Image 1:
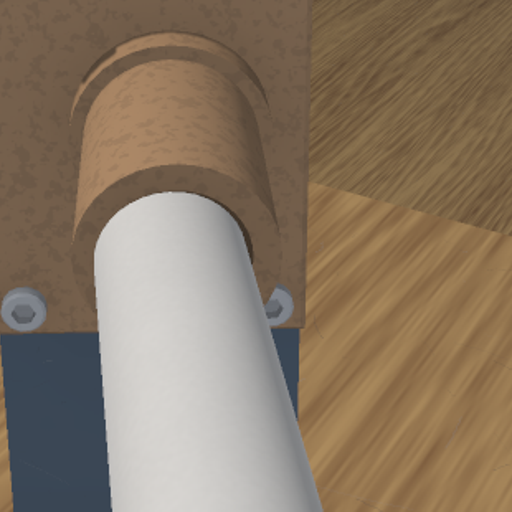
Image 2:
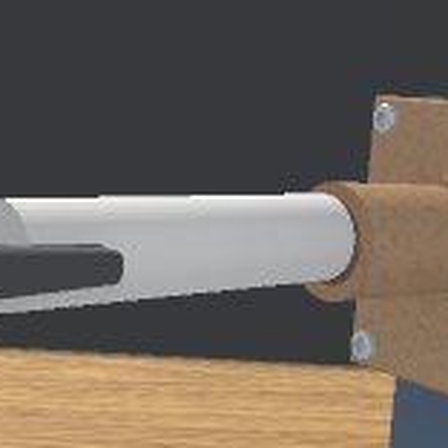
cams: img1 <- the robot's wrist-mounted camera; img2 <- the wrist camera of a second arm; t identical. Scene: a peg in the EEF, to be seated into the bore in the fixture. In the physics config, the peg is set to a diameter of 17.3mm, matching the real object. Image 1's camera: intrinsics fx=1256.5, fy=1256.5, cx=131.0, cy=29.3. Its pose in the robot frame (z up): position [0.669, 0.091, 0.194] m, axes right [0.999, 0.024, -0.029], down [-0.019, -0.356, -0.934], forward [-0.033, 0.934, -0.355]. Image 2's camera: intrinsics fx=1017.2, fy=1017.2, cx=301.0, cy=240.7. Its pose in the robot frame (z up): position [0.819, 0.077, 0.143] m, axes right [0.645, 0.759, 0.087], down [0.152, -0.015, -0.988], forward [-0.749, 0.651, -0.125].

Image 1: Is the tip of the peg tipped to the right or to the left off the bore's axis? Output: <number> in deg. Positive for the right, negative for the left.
-4

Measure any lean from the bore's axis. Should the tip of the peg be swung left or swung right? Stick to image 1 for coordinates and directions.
It should be swung right.

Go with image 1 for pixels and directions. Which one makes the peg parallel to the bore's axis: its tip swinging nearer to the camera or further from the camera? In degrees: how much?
further, 1°

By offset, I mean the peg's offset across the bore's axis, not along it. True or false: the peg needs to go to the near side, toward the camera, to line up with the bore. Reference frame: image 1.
False

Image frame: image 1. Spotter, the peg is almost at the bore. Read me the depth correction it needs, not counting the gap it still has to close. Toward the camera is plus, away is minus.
-0.9 mm

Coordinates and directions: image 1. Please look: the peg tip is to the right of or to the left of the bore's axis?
left

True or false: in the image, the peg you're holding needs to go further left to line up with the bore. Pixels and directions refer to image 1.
False

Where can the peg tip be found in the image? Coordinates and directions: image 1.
(170, 259)

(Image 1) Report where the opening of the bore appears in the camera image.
(176, 258)

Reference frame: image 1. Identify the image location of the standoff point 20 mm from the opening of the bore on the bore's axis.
(181, 364)

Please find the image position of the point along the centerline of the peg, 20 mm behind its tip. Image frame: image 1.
(190, 368)

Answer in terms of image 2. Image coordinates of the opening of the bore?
(330, 241)

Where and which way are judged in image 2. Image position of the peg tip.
(322, 237)

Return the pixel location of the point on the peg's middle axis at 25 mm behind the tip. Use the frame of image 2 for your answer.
(229, 242)

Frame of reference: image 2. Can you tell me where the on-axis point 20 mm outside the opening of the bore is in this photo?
(253, 243)

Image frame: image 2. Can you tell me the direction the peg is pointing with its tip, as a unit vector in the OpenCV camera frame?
[0.70, -0.04, 0.71]

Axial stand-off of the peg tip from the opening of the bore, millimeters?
1.7 mm

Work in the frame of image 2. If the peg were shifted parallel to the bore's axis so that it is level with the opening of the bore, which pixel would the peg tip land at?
(328, 236)

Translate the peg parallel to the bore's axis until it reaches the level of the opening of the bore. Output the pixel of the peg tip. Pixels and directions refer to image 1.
(170, 251)

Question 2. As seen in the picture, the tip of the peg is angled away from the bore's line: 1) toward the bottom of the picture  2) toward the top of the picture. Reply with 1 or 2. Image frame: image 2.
2

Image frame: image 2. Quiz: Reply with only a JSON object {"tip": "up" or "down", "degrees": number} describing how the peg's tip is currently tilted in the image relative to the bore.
{"tip": "up", "degrees": 2}
